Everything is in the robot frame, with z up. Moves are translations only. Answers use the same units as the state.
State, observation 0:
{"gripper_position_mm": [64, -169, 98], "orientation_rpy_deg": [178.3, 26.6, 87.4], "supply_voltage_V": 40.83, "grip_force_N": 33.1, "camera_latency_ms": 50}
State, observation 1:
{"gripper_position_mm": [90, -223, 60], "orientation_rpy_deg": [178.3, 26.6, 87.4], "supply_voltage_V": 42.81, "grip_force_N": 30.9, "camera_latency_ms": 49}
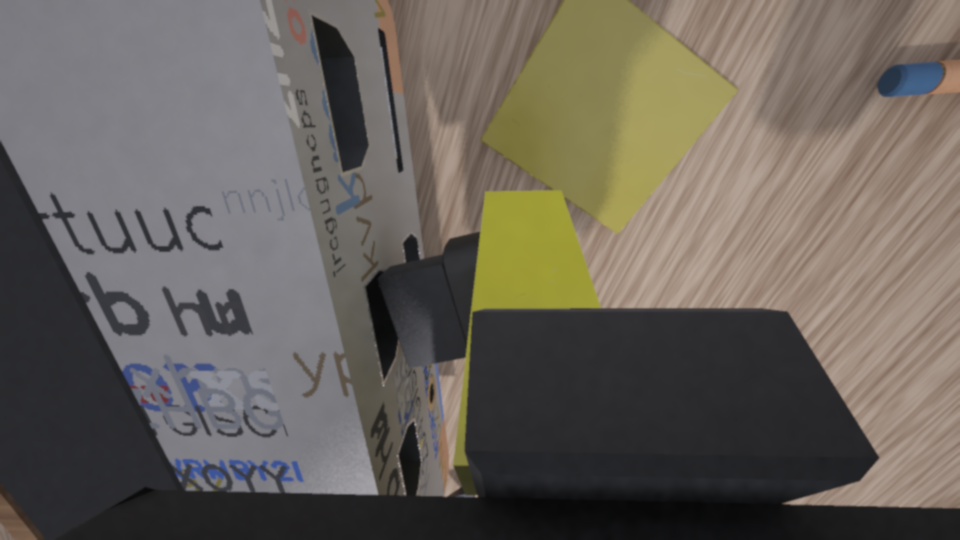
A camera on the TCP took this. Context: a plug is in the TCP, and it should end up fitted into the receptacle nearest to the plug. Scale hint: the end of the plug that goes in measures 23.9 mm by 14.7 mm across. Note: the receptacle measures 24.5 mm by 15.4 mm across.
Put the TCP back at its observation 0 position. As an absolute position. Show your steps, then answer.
Now at [90, -223, 60]
Move by [-26, 54, 38]
x: 90 - 26 = 64
y: -223 + 54 = -169
z: 60 + 38 = 98
Final answer: [64, -169, 98]
